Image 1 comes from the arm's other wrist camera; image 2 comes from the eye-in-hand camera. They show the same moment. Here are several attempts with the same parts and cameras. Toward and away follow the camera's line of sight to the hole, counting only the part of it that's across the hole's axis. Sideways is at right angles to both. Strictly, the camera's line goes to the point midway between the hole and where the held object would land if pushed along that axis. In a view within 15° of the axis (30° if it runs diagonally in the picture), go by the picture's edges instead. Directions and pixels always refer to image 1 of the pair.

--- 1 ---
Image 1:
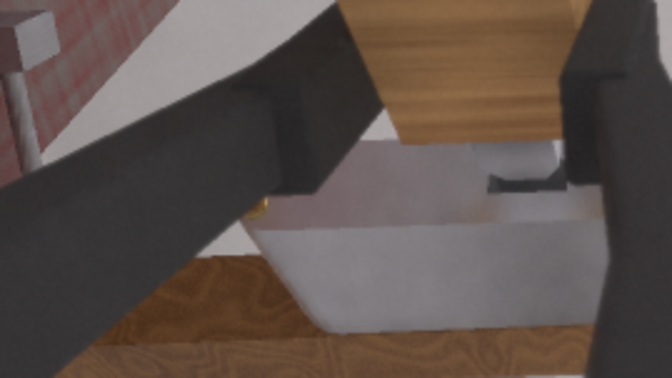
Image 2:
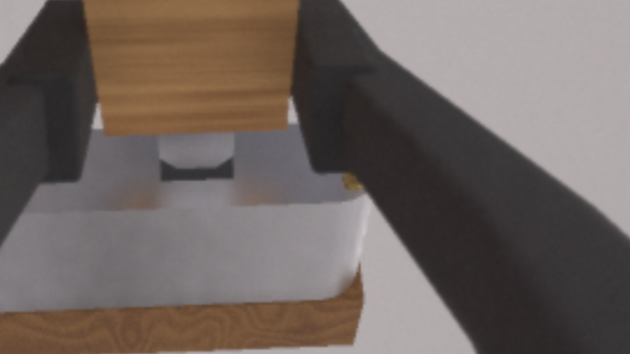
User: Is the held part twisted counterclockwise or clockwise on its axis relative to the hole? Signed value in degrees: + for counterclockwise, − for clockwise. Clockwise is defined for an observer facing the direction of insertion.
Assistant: 0

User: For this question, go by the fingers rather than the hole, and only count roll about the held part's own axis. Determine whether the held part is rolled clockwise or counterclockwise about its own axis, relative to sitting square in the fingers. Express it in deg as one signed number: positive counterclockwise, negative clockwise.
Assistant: 0

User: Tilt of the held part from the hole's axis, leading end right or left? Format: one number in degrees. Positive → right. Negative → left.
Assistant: 0

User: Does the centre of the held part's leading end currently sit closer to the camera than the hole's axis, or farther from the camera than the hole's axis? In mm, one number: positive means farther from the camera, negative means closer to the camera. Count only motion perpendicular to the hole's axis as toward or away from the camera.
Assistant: 0
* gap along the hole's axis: 2 mm

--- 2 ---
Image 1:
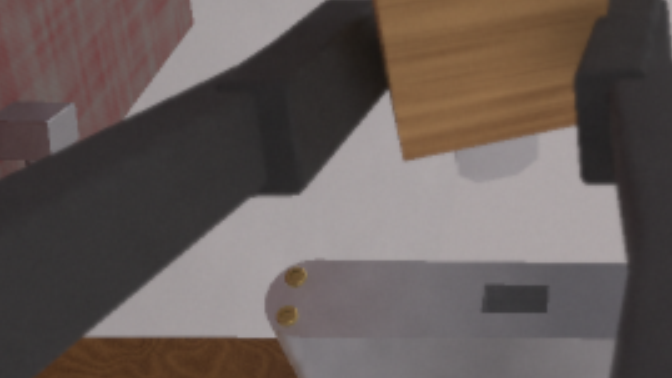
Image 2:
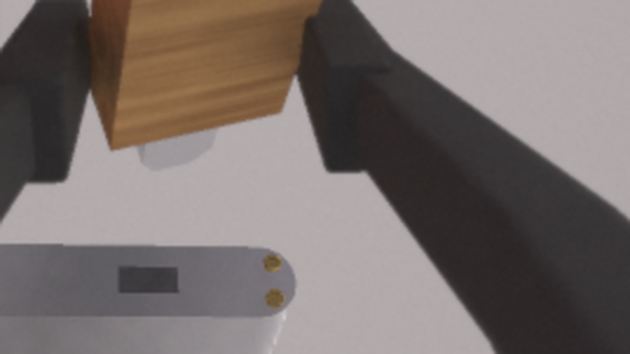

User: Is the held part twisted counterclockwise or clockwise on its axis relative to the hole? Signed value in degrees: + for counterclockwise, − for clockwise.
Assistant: +18

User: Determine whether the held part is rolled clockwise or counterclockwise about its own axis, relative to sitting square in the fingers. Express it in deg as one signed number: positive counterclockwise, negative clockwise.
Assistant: +17

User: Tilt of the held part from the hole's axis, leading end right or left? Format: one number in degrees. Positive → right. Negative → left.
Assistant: -2

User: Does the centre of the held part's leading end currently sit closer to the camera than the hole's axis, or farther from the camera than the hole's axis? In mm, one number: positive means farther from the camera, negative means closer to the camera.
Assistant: -4
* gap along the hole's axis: 60 mm

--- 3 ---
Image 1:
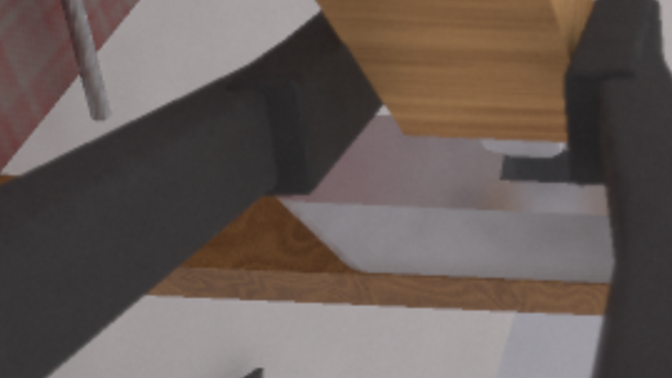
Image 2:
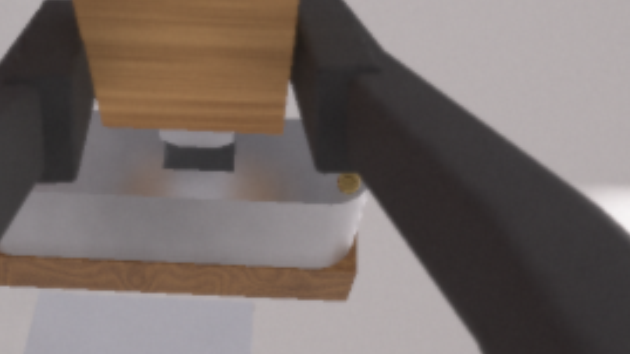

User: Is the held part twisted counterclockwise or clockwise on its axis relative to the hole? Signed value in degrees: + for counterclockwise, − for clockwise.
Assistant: 0

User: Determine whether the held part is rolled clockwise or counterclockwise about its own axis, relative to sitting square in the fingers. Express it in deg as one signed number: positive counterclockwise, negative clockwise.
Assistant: -5

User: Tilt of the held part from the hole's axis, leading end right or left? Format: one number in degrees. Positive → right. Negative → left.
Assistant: 0

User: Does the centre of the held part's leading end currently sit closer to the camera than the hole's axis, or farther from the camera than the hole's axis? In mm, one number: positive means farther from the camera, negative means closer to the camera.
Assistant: 0
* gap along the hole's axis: 8 mm

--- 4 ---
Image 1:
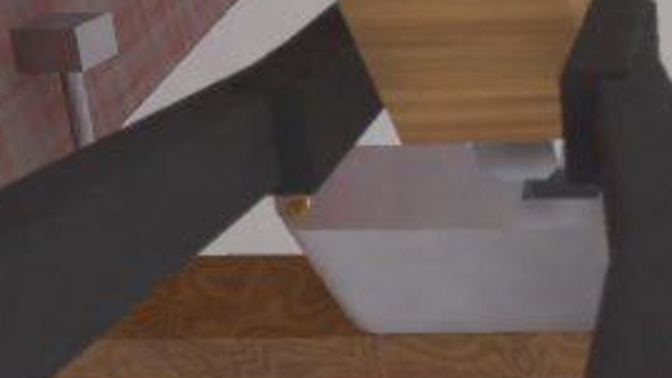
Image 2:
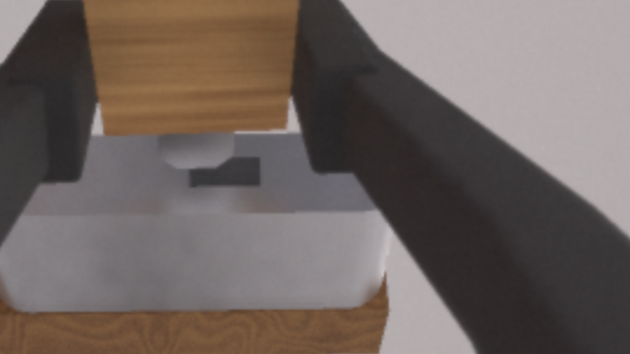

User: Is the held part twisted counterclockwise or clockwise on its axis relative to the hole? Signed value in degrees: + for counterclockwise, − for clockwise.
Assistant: +2

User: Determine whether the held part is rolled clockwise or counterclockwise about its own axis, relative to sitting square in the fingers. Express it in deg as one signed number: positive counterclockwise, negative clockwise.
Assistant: 0

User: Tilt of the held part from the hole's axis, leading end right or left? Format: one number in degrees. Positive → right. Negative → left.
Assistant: -1
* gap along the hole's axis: 6 mm

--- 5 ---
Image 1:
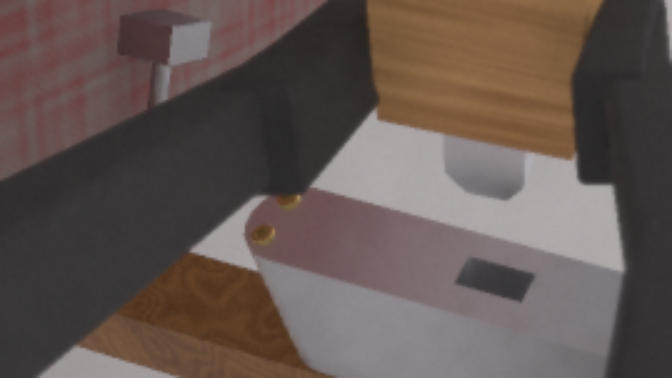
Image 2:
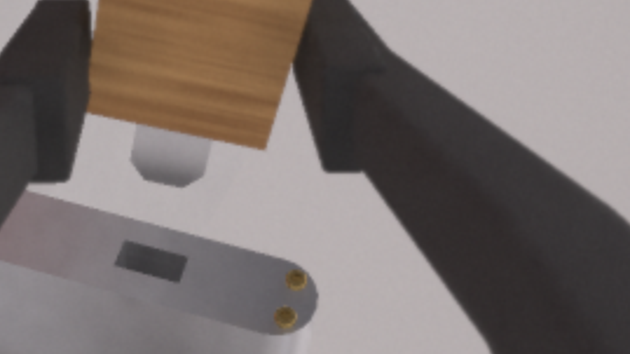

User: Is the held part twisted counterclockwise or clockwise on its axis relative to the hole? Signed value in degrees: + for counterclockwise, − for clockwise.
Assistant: +9

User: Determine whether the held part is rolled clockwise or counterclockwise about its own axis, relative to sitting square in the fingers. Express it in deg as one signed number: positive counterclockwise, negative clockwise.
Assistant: -10

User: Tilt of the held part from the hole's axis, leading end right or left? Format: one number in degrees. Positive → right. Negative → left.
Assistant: -7

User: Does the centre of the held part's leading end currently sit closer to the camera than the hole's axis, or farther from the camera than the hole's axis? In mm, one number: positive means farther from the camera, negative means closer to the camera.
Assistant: -2
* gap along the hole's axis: 29 mm
